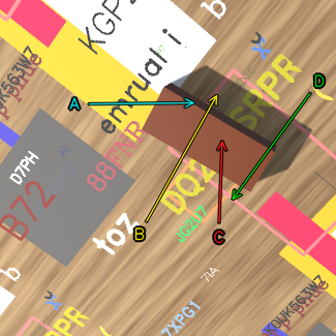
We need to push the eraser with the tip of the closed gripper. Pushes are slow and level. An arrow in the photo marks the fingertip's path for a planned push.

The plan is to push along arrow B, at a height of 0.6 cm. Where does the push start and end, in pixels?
From (146, 221) to (216, 95)

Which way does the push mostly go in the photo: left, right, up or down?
up

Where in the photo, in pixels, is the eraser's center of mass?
(211, 137)

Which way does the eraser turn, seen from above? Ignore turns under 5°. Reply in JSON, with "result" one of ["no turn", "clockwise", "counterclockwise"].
{"result": "clockwise"}
